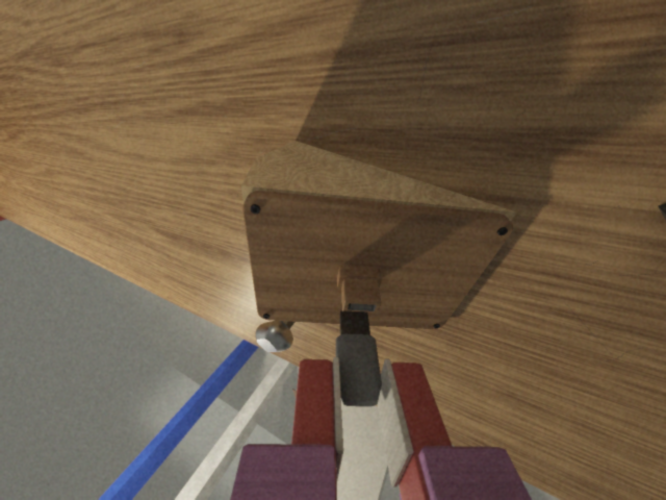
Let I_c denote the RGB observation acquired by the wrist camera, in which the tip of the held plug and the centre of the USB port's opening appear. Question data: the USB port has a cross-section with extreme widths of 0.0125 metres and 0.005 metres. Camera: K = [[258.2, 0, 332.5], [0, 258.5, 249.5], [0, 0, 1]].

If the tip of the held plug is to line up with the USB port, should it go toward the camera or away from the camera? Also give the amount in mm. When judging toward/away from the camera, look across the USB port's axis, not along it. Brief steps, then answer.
Tip at (353, 313), USB port at (361, 307)
Gap along the axis ≈ 3.7 mm
Pushed straight in, it lands at (352, 307)
Its miss has a component of 1.1 px toward the camera
Scale that way ≈ 1.32 px/mm
Offset = 1.1 / 1.32 = 0.8 mm
Answer: away, 0.8 mm
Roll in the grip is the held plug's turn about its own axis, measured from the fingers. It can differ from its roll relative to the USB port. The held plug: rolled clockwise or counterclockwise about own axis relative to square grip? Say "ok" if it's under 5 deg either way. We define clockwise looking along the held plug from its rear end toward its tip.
ok
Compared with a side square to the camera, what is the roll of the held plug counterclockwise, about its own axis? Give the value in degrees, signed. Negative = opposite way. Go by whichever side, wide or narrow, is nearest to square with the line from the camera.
-10
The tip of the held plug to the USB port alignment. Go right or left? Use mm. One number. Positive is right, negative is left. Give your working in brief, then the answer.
Tip at (353, 313), USB port at (361, 307)
Gap along the axis ≈ 3.7 mm
Pushed straight in, it lands at (352, 307)
Its miss has a component of 8.6 px left
Scale that way ≈ 2.23 px/mm
Offset = 8.6 / 2.23 = 3.9 mm
Answer: 3.9
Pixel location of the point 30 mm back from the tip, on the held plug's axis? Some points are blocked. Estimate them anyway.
(359, 386)
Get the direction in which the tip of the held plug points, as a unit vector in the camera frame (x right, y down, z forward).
[-0.01, -0.67, 0.74]
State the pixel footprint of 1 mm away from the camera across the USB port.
1.3
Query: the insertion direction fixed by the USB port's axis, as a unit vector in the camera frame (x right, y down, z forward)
[-0.01, -0.67, 0.74]
